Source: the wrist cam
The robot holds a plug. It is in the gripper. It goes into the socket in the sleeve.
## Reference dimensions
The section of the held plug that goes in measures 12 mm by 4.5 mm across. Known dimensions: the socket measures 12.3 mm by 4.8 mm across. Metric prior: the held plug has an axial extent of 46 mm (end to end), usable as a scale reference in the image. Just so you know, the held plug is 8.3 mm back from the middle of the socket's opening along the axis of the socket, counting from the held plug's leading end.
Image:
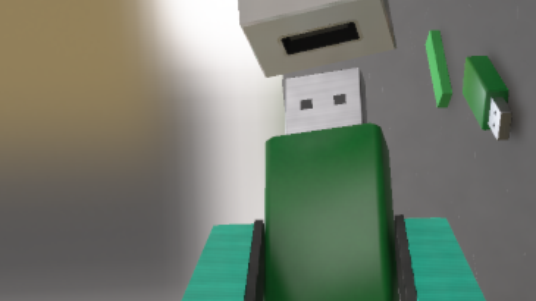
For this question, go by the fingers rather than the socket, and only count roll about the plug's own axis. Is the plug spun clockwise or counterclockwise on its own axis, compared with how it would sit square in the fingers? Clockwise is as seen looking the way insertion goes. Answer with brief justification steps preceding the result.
Across its tip, its midline runs from [288, 85] to [362, 74]
Square in the fingers, that would run from [287, 81] to [363, 78]
So it's rolled about 11° counterclockwise
So: counterclockwise
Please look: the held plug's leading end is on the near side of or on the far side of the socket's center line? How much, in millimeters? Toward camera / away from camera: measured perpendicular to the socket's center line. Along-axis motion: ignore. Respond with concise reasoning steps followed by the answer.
Tip at [325, 80], socket at [320, 38]
Gap along the axis ≈ 8.3 mm
Pushed straight in, it lands at [319, 38]
Its miss has a component of 0.4 px to the far side
Scale that way ≈ 3.77 px/mm
Offset = 0.4 / 3.77 = 0.1 mm
So: far side, 0.1 mm
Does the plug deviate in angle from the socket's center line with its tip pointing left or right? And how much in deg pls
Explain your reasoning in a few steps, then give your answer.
Tip at [325, 80]
30 mm back along its center line: [330, 251]
If it were straight, that would be at [348, 250]
The difference has a component of 17.6 px left
At about 7.06 px/mm, that's 17.6 / 7.06 = 2.5 mm
Its back end leans asin(2.5 / 30) = 5° that way, so its tip points right
So: right, 5 deg
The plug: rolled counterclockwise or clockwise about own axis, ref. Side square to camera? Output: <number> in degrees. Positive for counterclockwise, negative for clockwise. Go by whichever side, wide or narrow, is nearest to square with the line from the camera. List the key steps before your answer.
Across its tip, its midline runs from [288, 85] to [362, 74]
Square to the camera, that would run from [287, 81] to [363, 78]
So it's rolled about 12° counterclockwise
So: 12
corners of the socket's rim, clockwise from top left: [280, 38], [354, 21], [360, 38], [287, 55]
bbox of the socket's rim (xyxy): [280, 21, 360, 55]
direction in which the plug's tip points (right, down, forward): [0.01, -0.82, 0.58]
